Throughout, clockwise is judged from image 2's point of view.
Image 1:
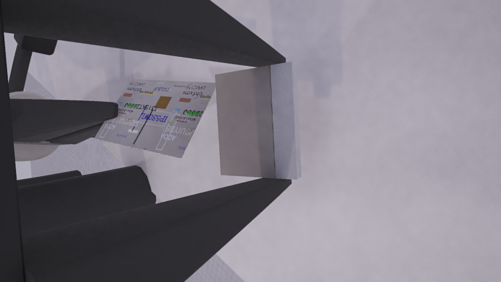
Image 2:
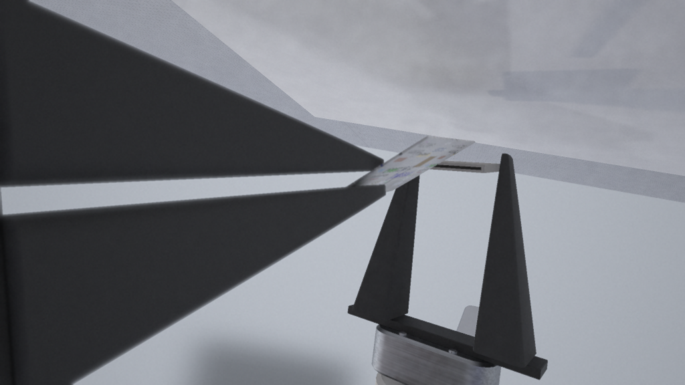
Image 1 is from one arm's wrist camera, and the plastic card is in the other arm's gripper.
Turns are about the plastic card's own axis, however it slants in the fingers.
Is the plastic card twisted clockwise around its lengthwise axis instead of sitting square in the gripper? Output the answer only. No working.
no

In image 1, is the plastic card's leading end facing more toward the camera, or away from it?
toward
